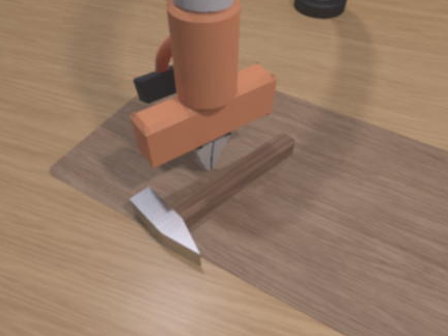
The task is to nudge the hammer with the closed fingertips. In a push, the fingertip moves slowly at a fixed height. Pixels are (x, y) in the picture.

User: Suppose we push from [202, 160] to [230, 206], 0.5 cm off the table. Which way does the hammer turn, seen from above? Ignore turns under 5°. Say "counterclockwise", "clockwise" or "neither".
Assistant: clockwise
